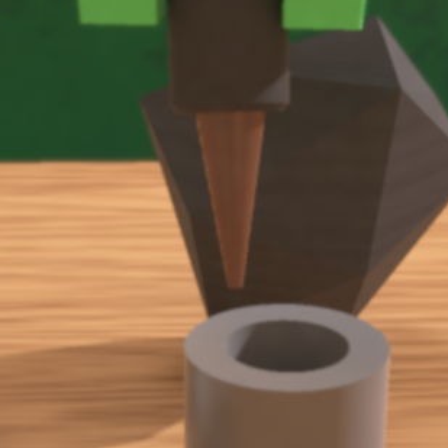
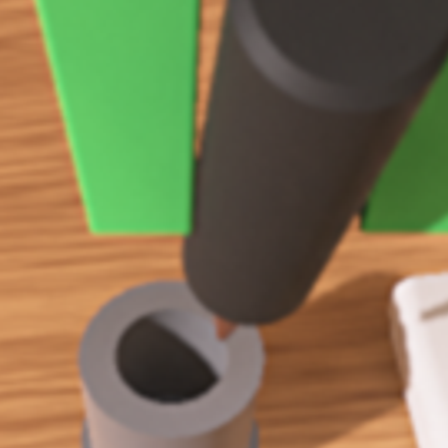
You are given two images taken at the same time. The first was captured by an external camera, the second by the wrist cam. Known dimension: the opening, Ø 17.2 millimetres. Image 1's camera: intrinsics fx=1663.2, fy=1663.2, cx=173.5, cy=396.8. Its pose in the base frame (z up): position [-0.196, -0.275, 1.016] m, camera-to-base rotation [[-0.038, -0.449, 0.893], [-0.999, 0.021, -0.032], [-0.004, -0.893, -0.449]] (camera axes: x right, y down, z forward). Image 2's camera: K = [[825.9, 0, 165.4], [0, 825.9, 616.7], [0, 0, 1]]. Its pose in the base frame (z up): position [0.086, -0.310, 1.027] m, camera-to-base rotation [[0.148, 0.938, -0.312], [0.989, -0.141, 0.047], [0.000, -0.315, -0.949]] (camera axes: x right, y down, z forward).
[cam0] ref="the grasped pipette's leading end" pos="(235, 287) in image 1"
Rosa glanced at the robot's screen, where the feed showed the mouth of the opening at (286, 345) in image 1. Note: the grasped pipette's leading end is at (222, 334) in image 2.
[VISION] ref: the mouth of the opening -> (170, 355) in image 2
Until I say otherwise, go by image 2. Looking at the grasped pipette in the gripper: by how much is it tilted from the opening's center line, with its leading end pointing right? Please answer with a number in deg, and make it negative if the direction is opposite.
-5

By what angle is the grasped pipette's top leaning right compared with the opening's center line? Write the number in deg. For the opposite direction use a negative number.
5

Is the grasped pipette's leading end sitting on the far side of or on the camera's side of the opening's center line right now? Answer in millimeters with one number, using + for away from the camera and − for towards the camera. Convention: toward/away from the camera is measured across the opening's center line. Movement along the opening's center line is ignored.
-1.4

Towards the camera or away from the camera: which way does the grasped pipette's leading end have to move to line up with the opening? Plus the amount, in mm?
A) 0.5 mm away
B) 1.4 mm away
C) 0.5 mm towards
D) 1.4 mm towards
B

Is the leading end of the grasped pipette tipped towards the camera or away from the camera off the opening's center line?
Away

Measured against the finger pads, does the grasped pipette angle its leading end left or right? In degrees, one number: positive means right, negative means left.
-4

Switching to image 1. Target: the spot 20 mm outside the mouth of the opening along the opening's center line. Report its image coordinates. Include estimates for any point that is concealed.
(290, 207)

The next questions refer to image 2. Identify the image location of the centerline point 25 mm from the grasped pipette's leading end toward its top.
(251, 254)

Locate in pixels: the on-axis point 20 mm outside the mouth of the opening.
(171, 260)

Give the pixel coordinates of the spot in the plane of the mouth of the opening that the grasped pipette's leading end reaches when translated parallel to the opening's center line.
(219, 366)

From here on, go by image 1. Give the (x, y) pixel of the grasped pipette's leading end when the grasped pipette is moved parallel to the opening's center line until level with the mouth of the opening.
(234, 337)

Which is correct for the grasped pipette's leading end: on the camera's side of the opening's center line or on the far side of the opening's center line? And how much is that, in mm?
2.2 mm to the far side

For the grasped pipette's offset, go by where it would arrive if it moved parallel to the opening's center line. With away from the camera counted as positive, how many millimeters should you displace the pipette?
-2.2 mm
